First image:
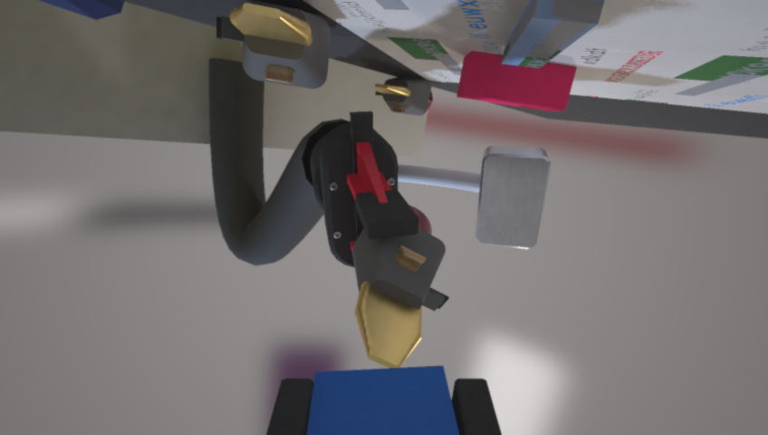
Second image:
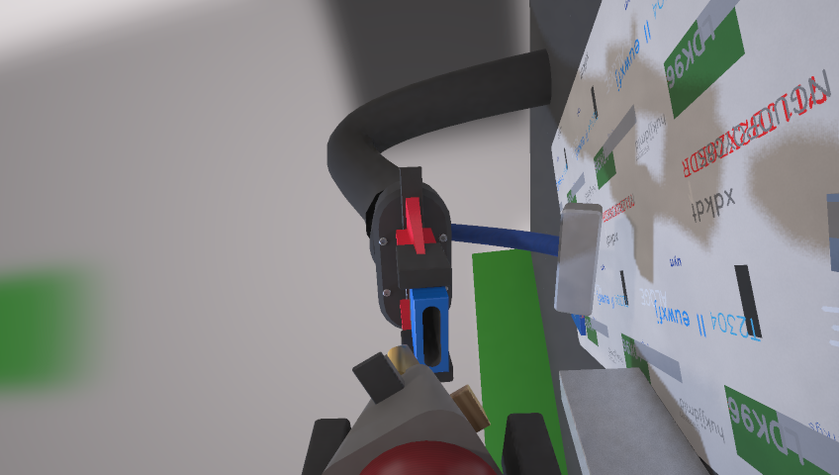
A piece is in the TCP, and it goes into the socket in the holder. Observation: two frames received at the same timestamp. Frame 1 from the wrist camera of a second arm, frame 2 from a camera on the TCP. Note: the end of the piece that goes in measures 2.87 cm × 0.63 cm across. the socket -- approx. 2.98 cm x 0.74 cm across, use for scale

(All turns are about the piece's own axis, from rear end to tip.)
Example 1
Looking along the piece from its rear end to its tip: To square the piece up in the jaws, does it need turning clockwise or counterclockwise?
Clockwise
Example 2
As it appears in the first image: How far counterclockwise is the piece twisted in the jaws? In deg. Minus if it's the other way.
-28
